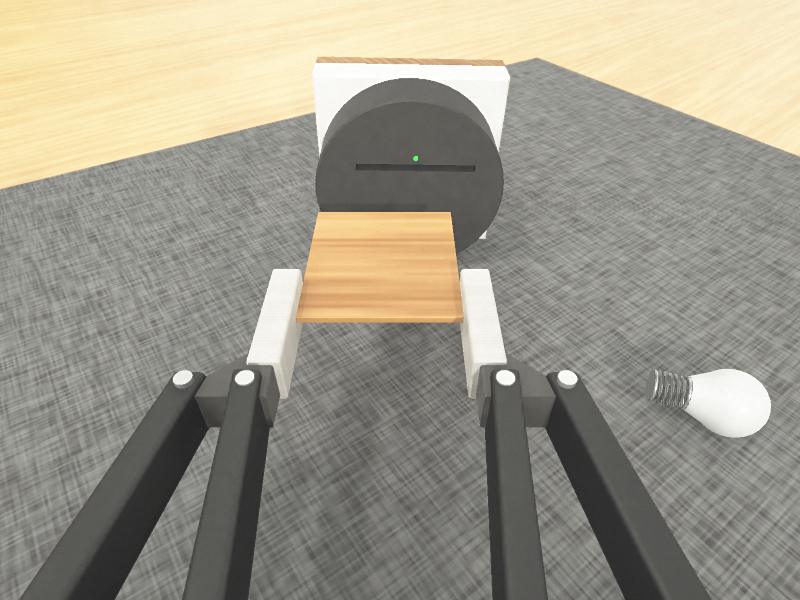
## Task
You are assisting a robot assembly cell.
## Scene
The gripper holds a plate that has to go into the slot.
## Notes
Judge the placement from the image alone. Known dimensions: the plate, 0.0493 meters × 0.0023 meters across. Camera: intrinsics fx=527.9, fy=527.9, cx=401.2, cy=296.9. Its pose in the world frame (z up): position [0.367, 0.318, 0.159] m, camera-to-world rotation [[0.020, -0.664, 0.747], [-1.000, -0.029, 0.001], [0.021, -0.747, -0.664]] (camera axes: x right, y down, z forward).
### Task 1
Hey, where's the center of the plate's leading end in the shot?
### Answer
[384, 214]
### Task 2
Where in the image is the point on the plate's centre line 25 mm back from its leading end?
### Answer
[382, 255]
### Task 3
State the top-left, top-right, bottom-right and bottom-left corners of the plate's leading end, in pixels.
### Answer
[318, 211], [450, 211], [450, 217], [319, 217]
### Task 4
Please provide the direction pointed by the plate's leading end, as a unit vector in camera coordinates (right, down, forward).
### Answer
[0.00, -0.66, 0.75]
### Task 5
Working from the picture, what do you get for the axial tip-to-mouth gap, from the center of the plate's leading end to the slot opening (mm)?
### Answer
31.3 mm
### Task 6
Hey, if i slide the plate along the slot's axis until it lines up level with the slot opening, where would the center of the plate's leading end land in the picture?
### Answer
[385, 173]
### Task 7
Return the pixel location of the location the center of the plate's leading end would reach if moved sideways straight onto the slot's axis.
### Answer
[417, 208]
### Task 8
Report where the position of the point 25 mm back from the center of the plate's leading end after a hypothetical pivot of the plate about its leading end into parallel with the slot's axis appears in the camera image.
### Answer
[383, 255]
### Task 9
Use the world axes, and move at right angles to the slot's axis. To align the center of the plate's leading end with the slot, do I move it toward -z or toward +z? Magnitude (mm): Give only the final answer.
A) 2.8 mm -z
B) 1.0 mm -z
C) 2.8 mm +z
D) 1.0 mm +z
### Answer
C
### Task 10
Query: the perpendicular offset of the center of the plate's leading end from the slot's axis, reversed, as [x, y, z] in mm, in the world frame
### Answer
[0.3, -12.3, 2.8]
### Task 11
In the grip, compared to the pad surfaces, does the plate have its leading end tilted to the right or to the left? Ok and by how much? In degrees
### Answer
0°
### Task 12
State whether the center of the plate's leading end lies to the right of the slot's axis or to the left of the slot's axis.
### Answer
Left
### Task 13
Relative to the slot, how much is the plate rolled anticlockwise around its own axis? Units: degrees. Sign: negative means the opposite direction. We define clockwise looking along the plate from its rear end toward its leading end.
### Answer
1
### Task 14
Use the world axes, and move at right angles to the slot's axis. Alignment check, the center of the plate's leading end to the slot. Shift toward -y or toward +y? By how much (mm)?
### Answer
-y, 12.3 mm
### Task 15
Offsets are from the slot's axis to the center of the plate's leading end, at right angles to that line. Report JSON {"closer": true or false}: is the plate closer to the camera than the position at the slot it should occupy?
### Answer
{"closer": false}
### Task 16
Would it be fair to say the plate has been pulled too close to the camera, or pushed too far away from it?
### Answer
pushed
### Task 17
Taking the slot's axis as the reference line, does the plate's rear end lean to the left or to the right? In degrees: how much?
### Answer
0°
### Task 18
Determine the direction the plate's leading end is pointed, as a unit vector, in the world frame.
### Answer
[1.00, 0.02, 0.00]
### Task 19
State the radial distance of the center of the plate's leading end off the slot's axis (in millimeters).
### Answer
12.6 mm
